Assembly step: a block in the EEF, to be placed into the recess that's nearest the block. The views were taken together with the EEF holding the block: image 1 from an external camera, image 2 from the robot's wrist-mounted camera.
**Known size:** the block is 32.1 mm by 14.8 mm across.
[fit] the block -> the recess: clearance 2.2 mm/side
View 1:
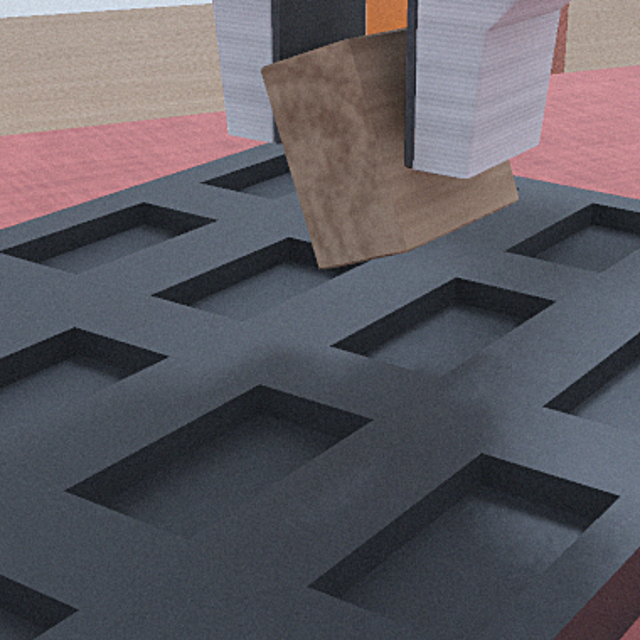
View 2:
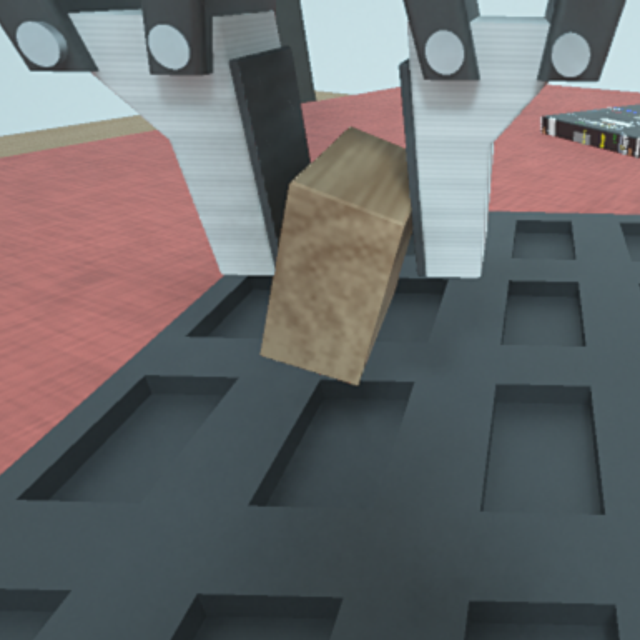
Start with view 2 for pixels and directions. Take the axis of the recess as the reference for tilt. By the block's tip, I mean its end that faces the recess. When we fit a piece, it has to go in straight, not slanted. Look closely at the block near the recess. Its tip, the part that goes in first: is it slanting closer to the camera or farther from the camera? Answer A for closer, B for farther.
B

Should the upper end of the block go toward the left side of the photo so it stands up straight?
Yes

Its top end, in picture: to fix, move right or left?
left

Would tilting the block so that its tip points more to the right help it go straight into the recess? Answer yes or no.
yes

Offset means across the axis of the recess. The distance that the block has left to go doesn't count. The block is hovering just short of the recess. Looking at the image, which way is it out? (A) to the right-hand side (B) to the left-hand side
A

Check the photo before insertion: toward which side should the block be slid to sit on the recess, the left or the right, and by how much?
The left, 2.3 mm

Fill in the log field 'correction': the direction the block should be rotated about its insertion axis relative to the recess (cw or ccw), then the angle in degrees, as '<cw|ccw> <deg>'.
cw 2

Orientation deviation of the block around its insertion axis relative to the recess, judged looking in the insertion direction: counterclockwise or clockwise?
counterclockwise

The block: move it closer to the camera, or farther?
Closer

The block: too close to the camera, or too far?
Too far
